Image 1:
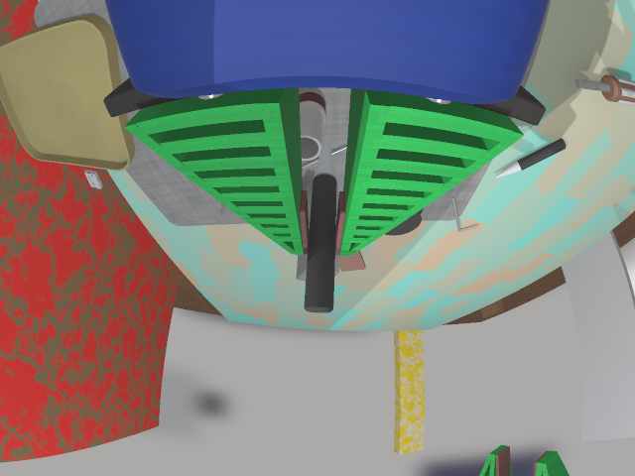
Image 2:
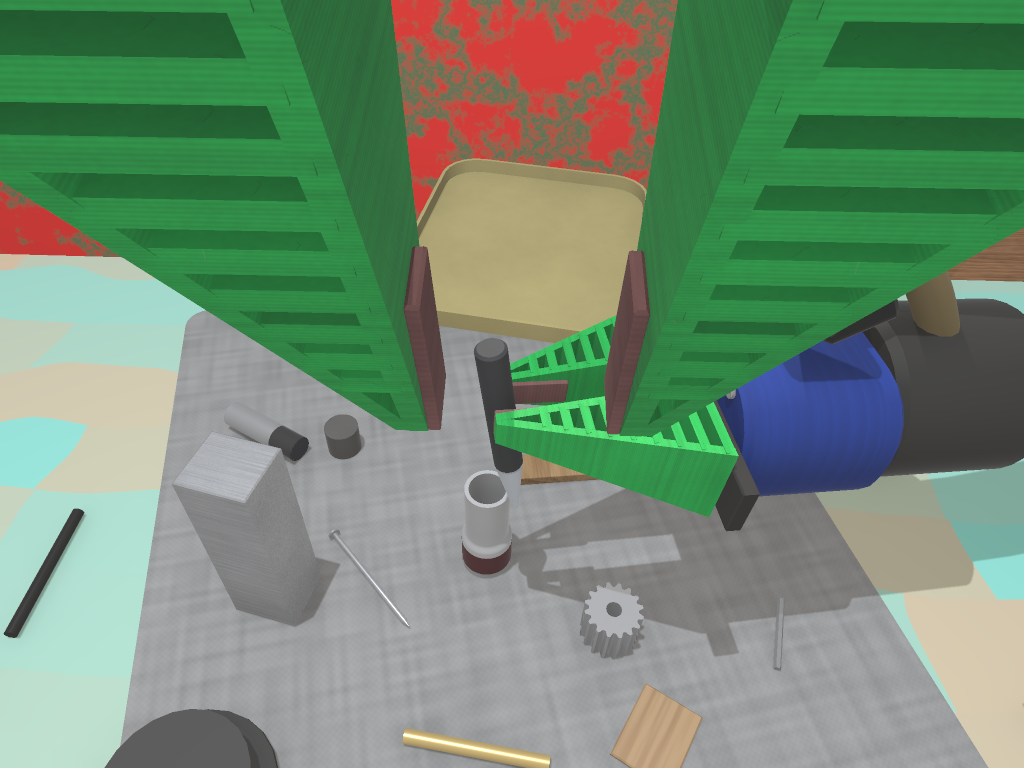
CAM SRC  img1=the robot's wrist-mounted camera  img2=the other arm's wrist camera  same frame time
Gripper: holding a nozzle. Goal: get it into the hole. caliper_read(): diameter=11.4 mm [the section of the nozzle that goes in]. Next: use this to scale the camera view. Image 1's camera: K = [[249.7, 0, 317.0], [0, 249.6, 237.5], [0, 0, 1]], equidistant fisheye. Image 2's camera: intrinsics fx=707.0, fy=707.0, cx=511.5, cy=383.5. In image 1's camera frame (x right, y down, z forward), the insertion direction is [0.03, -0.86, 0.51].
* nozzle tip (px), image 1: (326, 137)
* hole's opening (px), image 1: (304, 148)
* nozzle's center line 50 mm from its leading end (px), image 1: (323, 215)
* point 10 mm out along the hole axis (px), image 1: (303, 159)
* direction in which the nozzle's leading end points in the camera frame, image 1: [0.05, -0.92, 0.39]
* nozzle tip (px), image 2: (515, 506)
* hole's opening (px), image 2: (487, 488)
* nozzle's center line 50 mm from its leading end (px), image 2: (503, 429)
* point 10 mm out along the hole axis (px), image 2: (487, 474)
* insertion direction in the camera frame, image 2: [-0.03, 0.70, 0.71]
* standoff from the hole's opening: 2.7 mm
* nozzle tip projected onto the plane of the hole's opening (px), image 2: (515, 510)
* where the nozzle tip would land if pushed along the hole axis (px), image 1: (326, 134)
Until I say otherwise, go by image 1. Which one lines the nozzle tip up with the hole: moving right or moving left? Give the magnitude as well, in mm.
left, 12.0 mm
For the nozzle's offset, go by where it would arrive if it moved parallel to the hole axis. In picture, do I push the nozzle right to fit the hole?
No
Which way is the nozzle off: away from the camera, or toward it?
toward
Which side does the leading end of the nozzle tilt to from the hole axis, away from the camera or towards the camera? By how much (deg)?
towards, 7 deg
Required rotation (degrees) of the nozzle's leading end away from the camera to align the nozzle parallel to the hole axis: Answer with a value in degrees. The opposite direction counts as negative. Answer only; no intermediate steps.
7
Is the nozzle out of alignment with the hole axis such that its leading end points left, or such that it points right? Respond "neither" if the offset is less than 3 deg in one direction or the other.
neither
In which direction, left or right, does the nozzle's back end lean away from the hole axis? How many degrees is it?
0 deg
